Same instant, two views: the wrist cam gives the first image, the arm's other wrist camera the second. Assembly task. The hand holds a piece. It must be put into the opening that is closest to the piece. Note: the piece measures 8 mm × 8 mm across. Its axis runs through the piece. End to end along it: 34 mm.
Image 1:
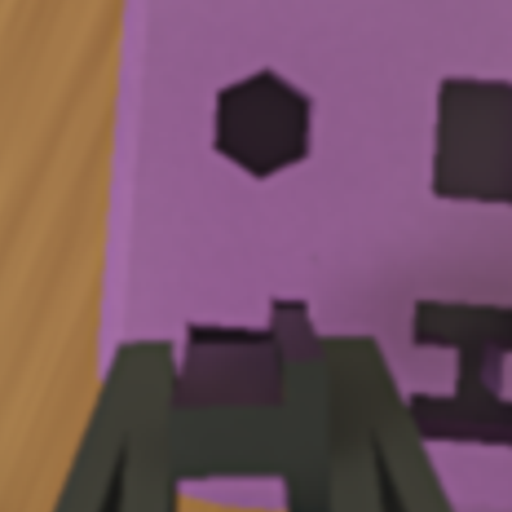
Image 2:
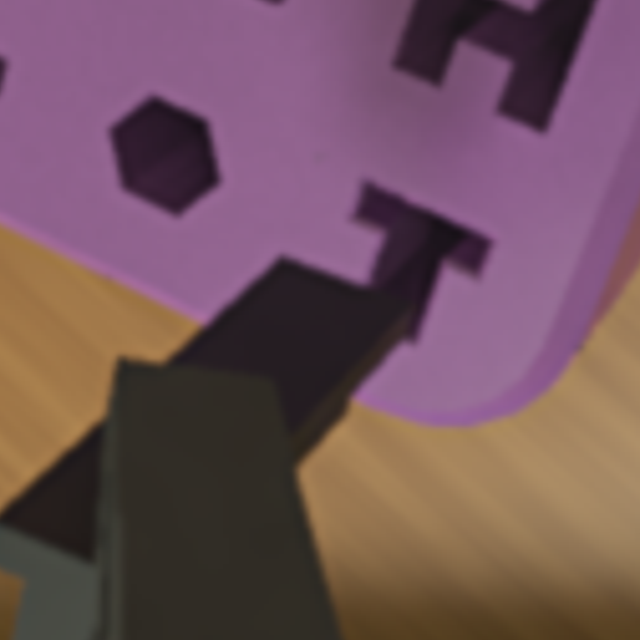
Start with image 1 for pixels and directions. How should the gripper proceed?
Turn the piece 6° clockwise, as seen from its back end. Then slide it straight in.

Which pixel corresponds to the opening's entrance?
(246, 356)

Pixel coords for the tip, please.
(247, 371)

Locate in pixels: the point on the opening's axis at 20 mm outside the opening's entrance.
(247, 387)

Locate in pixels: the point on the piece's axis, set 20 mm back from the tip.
(248, 408)

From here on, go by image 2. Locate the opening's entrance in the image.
(405, 269)

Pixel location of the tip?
(333, 341)

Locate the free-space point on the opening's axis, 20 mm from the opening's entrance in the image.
(276, 403)

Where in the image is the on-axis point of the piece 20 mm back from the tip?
(183, 495)

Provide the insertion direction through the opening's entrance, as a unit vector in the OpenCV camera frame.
[0.45, -0.30, 0.84]

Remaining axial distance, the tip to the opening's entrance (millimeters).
11.5 mm

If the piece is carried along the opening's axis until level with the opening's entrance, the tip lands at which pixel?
(403, 268)

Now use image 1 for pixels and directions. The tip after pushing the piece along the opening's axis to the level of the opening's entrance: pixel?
(246, 354)
